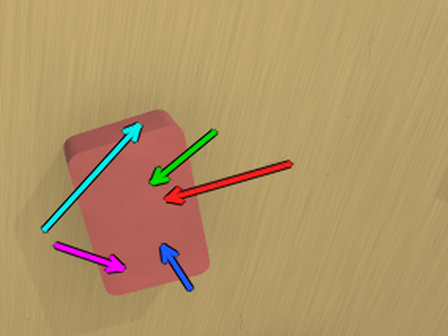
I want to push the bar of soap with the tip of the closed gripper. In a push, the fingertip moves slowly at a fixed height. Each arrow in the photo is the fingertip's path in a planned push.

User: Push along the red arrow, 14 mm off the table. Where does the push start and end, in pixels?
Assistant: From [289, 164] to [167, 198]

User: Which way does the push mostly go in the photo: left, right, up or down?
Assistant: left

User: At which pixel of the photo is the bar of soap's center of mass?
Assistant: [136, 206]

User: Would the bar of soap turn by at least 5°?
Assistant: No.
